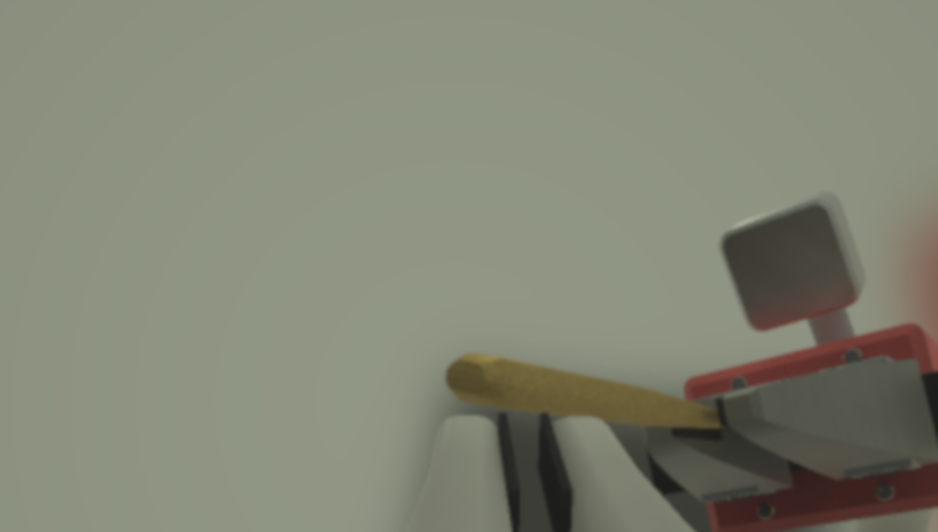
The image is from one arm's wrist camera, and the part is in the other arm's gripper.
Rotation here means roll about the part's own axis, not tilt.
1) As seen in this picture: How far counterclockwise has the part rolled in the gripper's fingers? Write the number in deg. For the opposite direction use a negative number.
-21

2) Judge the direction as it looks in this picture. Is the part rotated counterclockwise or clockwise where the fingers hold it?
Clockwise

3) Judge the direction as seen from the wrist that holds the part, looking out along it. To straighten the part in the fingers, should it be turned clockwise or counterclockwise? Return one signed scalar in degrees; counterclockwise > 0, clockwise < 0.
-21

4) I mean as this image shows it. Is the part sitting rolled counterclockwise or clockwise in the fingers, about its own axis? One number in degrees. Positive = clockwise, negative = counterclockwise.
21
